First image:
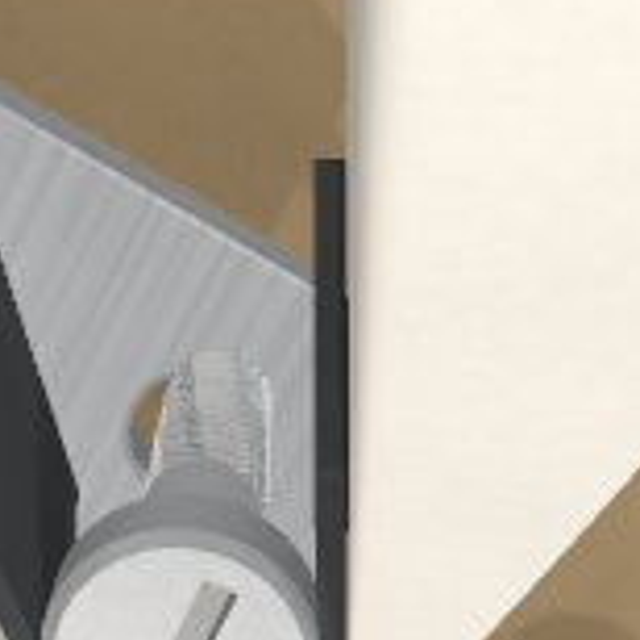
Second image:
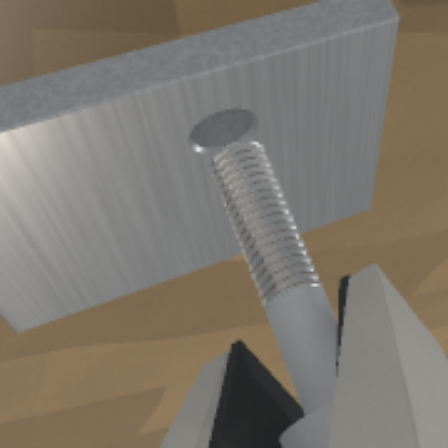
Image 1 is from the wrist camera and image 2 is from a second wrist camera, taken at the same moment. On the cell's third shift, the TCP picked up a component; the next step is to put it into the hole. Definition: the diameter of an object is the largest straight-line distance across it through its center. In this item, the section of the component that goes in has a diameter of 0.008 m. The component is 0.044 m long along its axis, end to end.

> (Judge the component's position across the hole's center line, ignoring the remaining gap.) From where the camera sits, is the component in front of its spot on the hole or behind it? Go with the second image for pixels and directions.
in front
